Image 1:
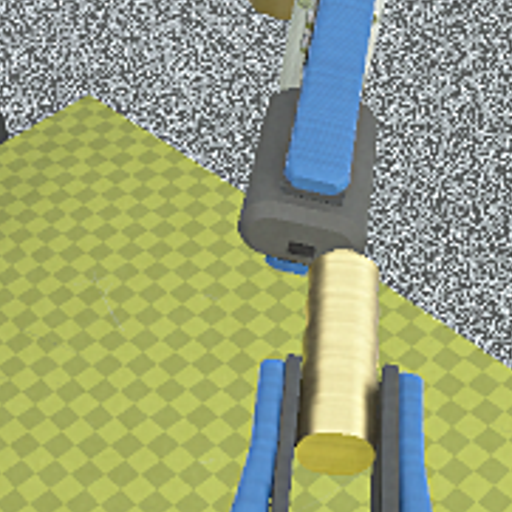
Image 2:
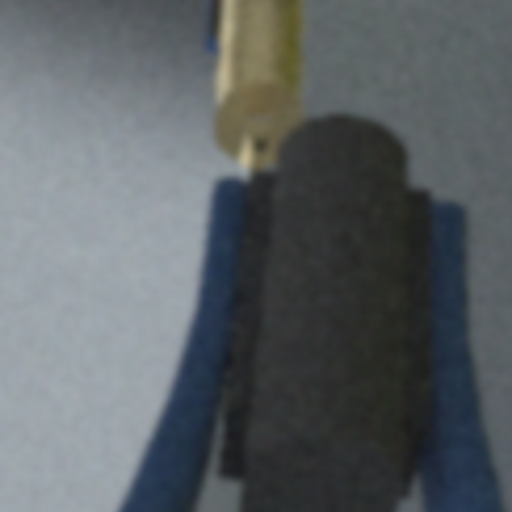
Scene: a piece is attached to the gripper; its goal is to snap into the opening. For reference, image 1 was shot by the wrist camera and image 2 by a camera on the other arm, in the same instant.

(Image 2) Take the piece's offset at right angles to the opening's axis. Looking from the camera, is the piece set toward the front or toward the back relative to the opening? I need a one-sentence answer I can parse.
It is set toward the back.
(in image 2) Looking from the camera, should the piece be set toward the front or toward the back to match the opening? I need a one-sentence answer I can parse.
It should be set toward the front.
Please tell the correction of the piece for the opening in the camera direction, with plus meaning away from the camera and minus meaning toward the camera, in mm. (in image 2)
-6 mm
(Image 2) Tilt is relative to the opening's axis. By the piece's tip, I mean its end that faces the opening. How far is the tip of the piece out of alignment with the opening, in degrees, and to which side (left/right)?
2 degrees, right
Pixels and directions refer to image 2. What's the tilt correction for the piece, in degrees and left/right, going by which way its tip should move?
2° left
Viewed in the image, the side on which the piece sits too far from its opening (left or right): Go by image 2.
Left
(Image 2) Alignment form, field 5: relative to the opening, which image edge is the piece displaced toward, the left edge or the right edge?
Left edge
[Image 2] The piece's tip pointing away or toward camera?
toward
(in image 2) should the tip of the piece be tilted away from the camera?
yes
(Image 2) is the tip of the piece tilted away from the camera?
no
